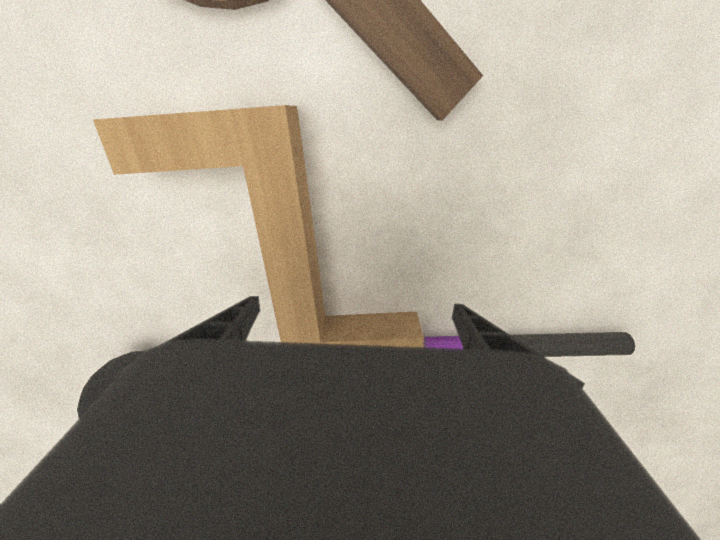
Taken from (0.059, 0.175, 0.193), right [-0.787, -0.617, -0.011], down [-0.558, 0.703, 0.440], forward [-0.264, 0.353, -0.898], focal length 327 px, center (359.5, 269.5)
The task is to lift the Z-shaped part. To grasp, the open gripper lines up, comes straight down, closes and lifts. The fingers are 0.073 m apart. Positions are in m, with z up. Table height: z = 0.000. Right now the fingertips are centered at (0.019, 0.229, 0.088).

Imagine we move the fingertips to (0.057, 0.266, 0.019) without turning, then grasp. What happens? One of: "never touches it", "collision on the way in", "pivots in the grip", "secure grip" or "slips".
secure grip

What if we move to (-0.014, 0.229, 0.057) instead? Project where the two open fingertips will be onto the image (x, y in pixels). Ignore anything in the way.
(337, 306) and (485, 311)

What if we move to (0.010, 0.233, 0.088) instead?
(274, 321) and (462, 328)

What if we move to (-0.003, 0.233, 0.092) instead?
(301, 346) and (488, 353)

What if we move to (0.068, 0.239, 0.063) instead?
(163, 225) and (338, 232)
